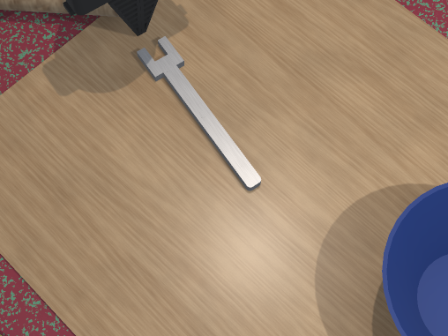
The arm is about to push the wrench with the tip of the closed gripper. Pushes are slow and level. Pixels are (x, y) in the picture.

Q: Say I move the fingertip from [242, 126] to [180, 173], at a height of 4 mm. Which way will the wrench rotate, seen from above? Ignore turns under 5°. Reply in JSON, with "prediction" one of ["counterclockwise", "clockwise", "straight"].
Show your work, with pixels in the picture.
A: In the picture, it goes mostly left.
The center of mass is at [196, 106].
The push's line passes below the center of mass.
Pushing left, below the center of mass, turns it clockwise.
Answer: {"prediction": "clockwise"}
